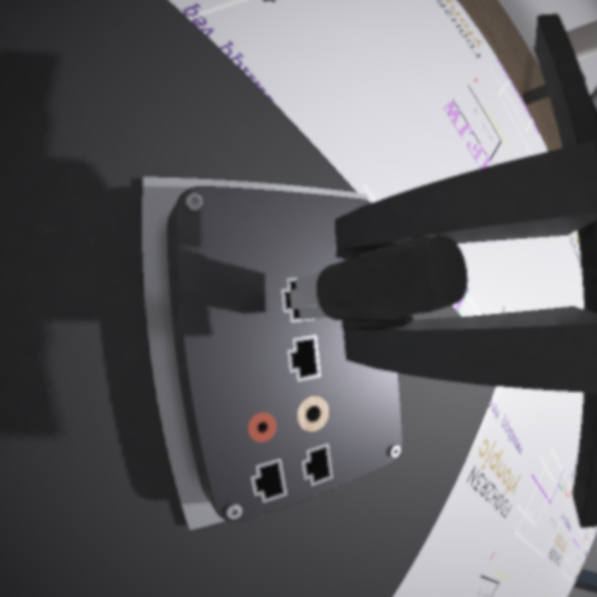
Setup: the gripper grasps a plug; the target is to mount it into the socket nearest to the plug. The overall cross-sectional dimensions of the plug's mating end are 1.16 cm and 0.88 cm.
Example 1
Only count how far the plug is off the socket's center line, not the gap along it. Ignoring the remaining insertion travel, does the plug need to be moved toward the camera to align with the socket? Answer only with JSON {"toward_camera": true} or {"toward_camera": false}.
{"toward_camera": false}

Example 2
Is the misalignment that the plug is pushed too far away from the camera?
No

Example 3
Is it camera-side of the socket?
Yes.

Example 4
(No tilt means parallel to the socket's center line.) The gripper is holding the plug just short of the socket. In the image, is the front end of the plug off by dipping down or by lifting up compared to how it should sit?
down

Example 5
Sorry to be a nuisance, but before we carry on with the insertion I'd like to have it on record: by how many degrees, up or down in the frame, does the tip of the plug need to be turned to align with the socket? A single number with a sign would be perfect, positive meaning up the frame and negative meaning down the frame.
+3°

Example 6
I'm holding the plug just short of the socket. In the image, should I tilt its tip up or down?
Up
